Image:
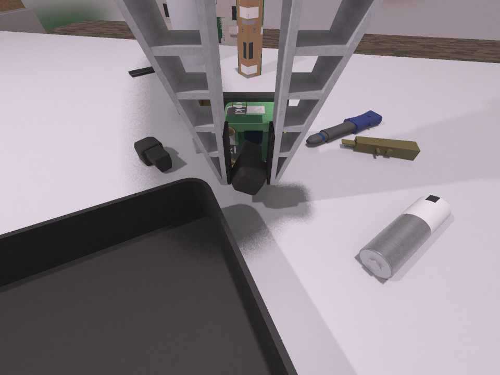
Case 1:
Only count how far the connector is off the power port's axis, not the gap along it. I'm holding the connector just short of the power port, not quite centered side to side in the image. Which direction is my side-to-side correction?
Rightward.

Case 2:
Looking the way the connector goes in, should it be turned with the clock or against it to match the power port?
Against it

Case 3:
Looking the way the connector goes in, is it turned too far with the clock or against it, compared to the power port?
With it

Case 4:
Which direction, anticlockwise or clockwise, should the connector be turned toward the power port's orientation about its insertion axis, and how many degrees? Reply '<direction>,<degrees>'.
anticlockwise,26

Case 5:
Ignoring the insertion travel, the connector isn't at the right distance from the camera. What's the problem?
It's too far from the camera.

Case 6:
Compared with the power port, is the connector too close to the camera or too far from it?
Too far

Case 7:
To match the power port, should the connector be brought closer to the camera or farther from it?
Closer
